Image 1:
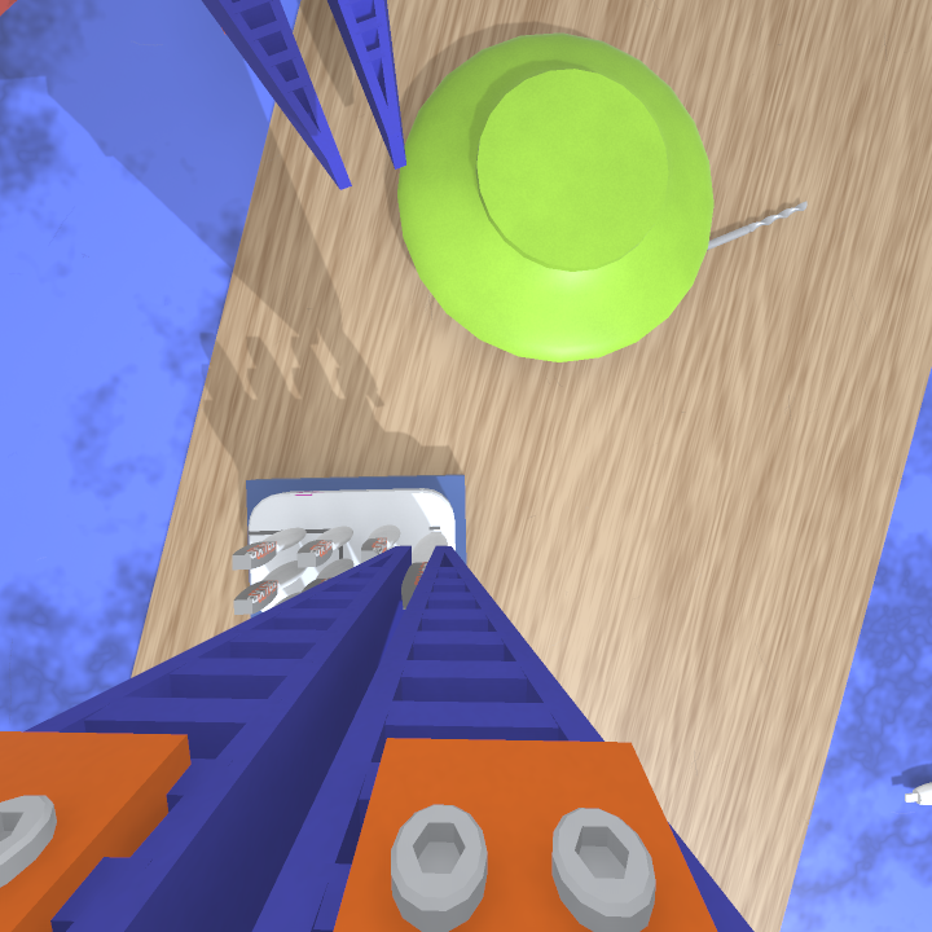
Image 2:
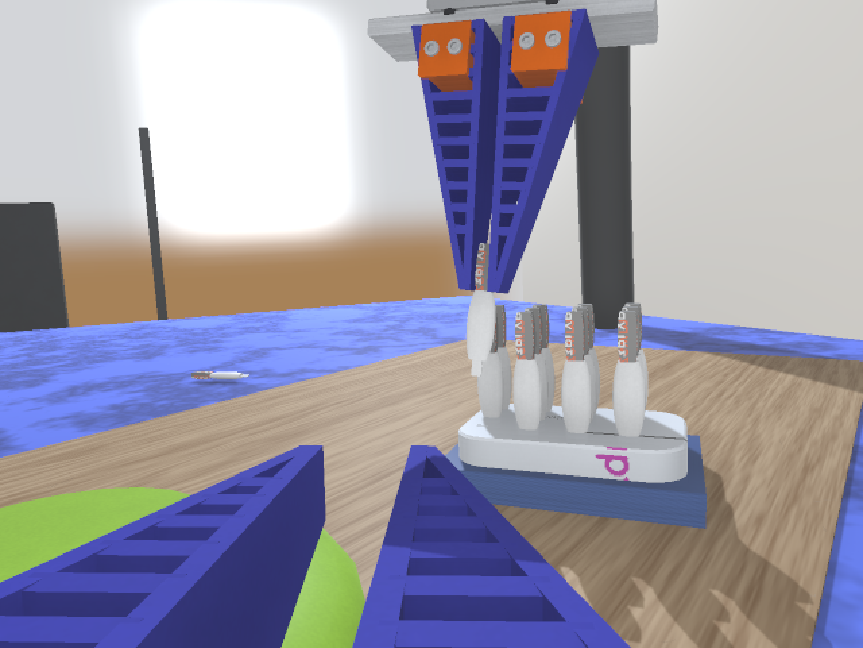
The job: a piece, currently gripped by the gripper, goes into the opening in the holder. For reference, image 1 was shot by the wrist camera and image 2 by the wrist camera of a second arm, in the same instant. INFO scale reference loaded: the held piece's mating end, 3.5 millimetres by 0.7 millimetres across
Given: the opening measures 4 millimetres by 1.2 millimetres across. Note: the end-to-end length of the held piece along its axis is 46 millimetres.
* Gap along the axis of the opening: 18.1 mm
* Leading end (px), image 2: (476, 376)
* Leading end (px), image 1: (436, 532)
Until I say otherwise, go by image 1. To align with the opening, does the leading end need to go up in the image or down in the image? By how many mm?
Down, 1.9 mm
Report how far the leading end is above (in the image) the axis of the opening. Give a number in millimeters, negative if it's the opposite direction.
1.9
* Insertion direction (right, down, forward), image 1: [-0.07, -0.03, 1.00]
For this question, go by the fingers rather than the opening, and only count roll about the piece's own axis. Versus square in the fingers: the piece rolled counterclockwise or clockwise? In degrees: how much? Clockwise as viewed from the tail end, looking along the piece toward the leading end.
Unclear from this view: probably between 8° clockwise and 24° counterclockwise. A closer look or another angle would help.
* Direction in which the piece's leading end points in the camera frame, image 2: [-0.09, 1.00, 0.05]
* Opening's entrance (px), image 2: (482, 425)
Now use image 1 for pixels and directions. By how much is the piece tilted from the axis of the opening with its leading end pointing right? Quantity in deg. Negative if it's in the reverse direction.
6
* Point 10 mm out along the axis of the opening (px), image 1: (434, 533)
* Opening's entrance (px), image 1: (434, 528)
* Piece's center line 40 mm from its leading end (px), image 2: (486, 260)
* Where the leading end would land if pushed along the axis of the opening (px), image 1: (437, 522)
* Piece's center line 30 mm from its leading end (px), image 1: (423, 570)
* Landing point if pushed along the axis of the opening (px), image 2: (478, 426)
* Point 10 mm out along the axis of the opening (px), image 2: (481, 397)
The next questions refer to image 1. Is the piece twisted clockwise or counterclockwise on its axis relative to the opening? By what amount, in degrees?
Unclear from this view: somewhere between 18° clockwise and 14° counterclockwise. A closer look or another angle would help.
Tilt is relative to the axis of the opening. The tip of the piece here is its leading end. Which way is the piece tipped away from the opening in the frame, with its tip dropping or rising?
rising
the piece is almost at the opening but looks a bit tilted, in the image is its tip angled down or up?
its tip is angled up.
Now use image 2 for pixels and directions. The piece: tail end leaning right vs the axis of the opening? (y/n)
Yes
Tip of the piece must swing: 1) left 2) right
2
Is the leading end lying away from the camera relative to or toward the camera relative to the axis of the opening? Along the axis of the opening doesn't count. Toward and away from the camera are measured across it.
Toward
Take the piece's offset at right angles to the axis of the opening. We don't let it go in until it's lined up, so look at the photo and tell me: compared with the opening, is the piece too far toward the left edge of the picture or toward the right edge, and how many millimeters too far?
Toward the left edge, 1.5 mm
